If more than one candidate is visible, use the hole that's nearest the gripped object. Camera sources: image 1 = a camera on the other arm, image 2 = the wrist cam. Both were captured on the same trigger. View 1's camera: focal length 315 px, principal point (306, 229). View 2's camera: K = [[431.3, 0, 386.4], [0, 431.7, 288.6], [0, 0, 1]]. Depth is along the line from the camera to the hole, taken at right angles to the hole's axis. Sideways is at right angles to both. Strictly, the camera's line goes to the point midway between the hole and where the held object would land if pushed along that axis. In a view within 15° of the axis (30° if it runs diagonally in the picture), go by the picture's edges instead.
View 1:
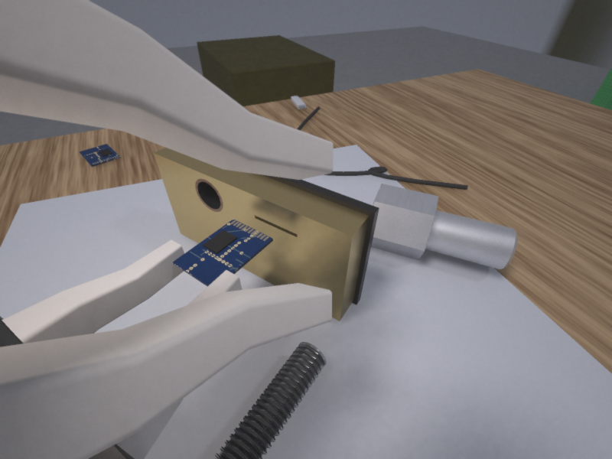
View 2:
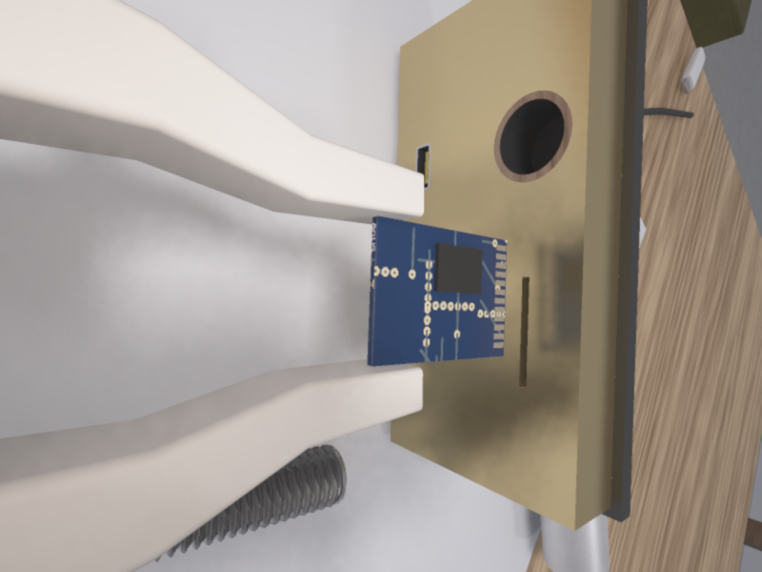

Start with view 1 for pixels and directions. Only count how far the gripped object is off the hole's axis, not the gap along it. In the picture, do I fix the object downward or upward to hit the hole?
Fix it downward in the picture.

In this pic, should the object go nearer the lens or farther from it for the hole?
Nearer

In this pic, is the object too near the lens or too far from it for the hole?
Too far

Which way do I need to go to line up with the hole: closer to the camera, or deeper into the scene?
Closer to the camera.

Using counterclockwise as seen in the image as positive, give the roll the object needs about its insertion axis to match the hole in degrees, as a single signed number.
-2

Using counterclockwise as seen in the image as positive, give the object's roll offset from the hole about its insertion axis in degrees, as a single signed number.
2

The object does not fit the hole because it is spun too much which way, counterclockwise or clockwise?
counterclockwise

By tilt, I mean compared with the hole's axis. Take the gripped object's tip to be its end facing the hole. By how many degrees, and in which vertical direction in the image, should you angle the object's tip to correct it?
2° up
